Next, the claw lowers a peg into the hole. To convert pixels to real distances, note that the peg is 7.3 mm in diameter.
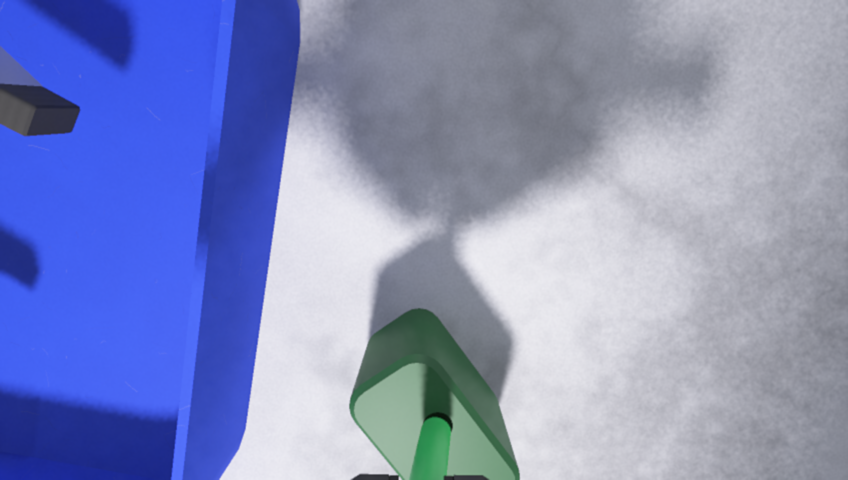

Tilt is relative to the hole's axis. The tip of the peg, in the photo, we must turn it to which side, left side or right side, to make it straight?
left
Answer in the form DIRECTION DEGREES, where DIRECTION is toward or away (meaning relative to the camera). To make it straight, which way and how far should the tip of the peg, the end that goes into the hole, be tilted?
toward 7
